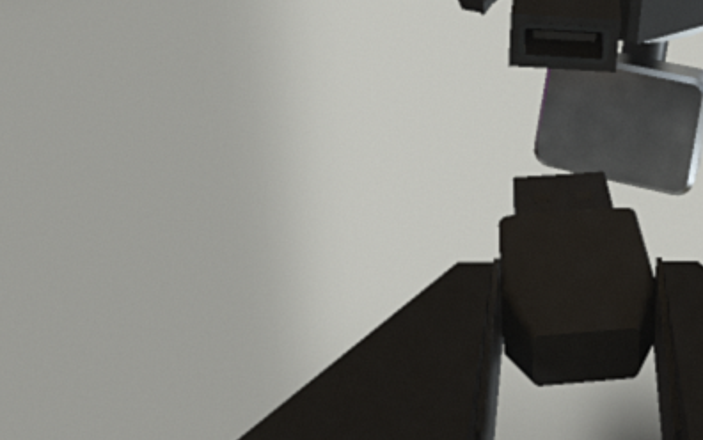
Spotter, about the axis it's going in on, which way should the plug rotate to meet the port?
Clockwise

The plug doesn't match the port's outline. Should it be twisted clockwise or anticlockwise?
clockwise

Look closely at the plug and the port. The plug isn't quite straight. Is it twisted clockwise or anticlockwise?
anticlockwise

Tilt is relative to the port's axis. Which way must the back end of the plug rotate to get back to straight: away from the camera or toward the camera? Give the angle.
Away from the camera, 8.0°

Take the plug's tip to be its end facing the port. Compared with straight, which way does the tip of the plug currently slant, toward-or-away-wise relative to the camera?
Away from the camera

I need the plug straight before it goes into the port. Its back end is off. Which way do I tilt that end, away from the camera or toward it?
Away from the camera.

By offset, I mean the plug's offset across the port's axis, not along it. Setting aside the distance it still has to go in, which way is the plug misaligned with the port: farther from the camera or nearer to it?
Farther

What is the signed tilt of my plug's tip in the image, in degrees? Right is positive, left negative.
-5.7°

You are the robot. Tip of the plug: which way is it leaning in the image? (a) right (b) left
b

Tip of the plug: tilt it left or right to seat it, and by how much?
Right by 5.7°
